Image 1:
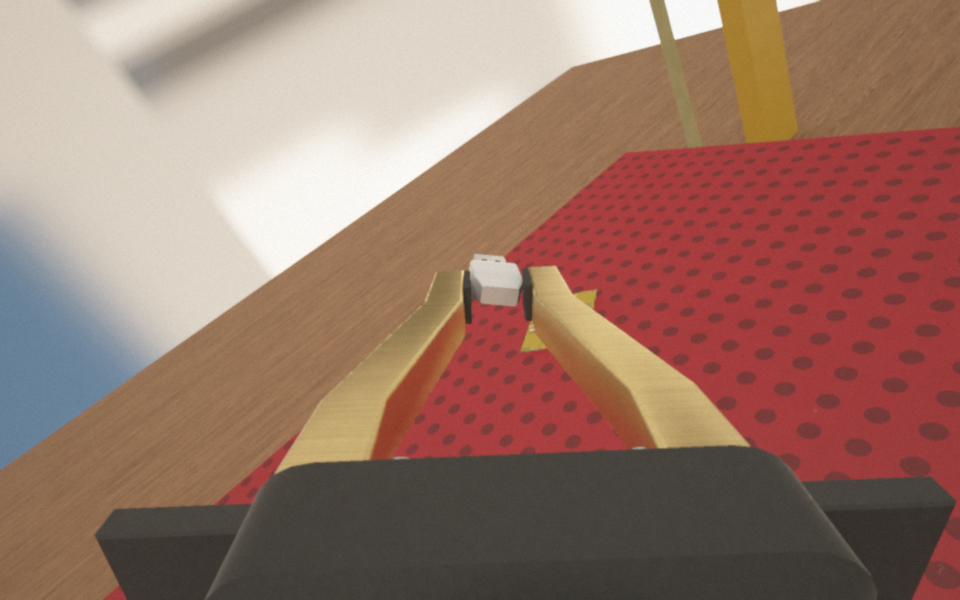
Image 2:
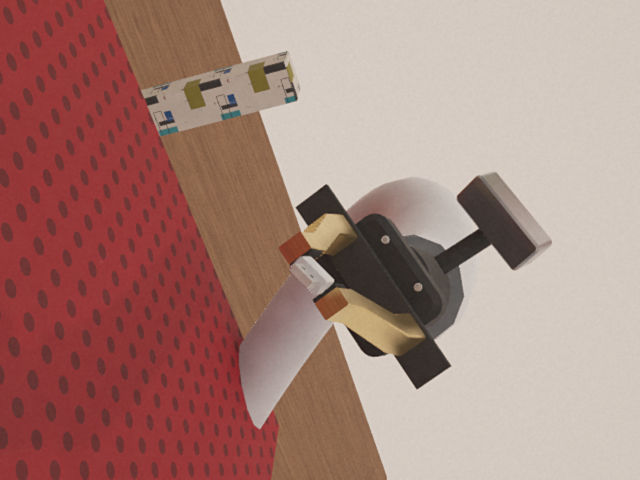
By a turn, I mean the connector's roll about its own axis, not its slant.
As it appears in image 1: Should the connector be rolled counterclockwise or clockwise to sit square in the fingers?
counterclockwise
